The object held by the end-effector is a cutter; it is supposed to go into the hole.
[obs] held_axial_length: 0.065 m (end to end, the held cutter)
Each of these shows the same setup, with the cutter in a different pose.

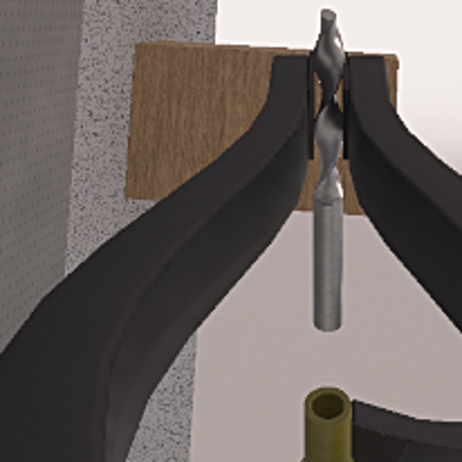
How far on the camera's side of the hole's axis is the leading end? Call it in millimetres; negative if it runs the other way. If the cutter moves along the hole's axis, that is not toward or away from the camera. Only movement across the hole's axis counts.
0.0
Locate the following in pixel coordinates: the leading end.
[327, 323]
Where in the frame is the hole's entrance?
[327, 405]
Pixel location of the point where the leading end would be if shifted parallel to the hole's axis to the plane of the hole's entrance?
[327, 405]

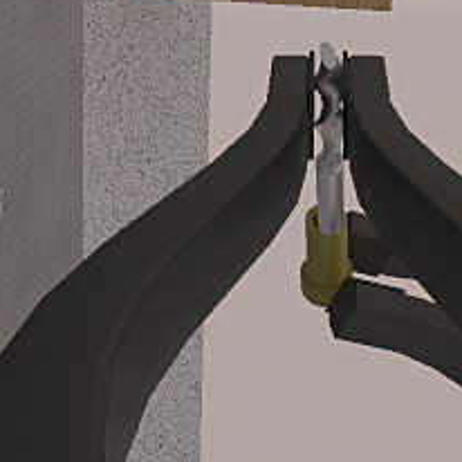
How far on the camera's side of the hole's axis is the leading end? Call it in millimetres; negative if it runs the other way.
4.6
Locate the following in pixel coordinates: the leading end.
[330, 224]
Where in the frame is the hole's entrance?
[326, 219]
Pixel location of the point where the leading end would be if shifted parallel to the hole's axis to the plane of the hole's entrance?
[330, 235]

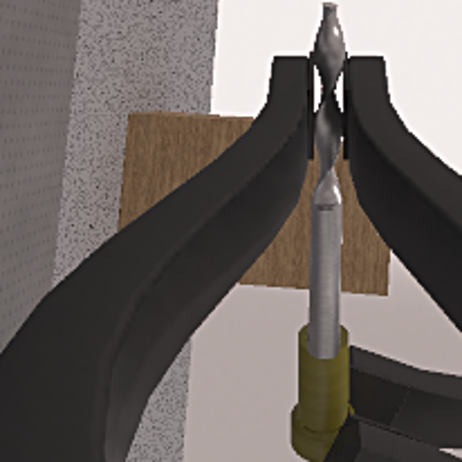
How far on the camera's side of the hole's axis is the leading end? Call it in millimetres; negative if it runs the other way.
5.2
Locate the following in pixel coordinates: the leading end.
[323, 353]
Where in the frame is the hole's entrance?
[323, 336]
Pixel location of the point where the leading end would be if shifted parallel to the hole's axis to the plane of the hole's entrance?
[323, 354]

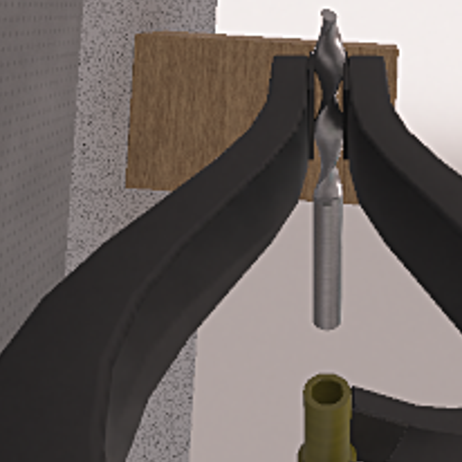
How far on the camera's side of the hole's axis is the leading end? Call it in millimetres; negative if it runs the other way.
1.2
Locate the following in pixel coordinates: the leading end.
[327, 322]
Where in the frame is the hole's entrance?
[326, 391]
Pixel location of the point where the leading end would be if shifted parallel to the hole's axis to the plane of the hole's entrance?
[326, 396]

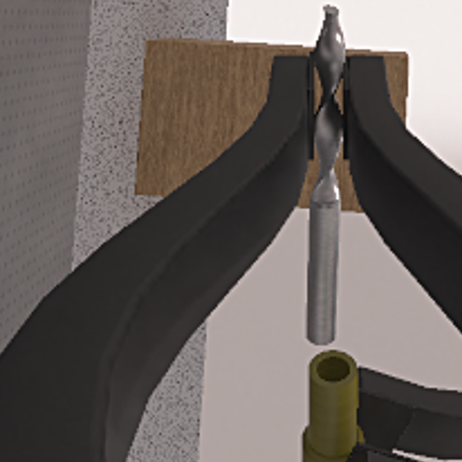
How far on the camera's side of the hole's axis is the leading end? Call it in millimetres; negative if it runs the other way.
2.3
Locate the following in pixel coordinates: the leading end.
[320, 337]
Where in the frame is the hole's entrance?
[332, 368]
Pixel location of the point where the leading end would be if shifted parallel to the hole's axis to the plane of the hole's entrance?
[320, 377]

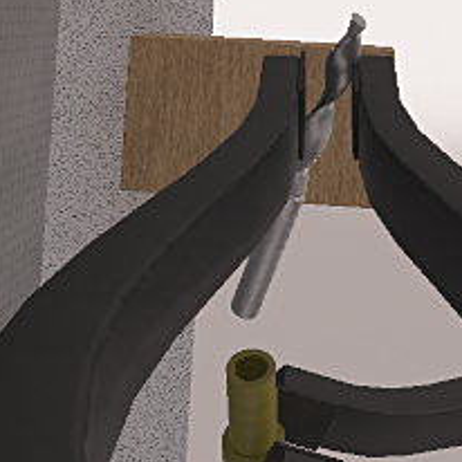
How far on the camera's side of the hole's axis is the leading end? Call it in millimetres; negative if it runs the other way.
-3.9
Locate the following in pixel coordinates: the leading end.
[243, 310]
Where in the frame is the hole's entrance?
[250, 367]
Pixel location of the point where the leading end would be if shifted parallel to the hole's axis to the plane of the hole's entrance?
[245, 352]

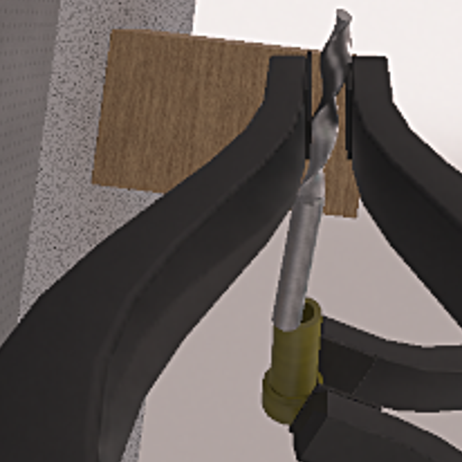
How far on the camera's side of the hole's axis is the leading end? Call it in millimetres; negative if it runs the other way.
6.1
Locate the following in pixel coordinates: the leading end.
[285, 322]
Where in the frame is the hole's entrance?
[297, 311]
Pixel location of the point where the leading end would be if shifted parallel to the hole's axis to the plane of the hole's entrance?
[285, 332]
